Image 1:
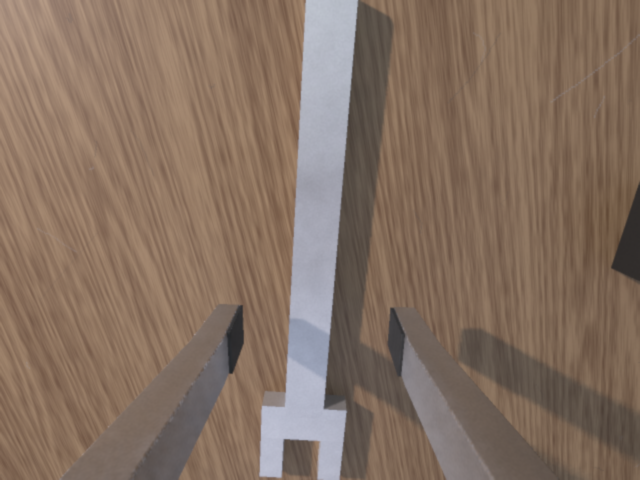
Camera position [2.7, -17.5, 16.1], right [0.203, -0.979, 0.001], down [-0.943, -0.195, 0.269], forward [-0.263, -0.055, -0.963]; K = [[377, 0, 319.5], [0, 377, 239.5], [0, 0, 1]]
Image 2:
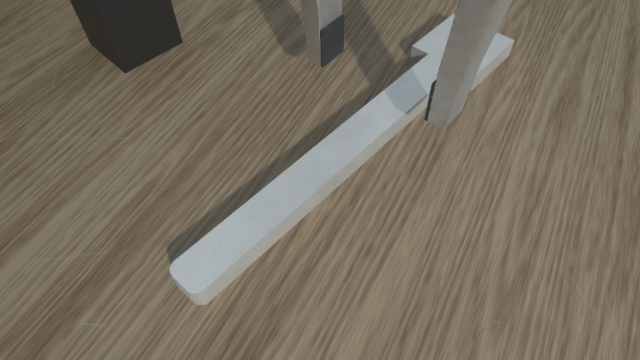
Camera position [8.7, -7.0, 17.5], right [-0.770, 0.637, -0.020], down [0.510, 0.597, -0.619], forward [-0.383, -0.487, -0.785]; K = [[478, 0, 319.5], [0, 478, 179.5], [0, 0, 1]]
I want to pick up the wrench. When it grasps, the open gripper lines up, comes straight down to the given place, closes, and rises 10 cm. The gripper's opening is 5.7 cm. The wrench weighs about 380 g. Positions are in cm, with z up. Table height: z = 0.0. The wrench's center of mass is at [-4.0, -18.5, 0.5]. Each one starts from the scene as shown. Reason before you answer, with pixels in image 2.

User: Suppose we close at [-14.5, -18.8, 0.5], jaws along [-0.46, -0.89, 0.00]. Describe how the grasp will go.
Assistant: Open fingertips: [482, 10] and [526, 67]
Their height above the table: 0.5 cm
Way in: clear.
The fingers overlap it by 0.6 cm from their tips.
They meet a corner or a slope.
That's too steep for friction to hold.
Answer: It slips out as the fingers close.

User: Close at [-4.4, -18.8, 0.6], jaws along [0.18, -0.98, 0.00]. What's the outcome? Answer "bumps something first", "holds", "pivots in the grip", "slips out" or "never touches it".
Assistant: Open fingertips: [333, 92] and [426, 142]
Their height above the table: 0.6 cm
Way in: clear.
The fingers overlap it by 0.5 cm from their tips.
Width at the pads: 1.8 cm
Once gripped, the pads press on it head-on.
Weight: about 380 g
Center of mass: [375, 124], 0.5 cm horizontally from the middle of where it's gripped
The pads can hold that.
Answer: holds
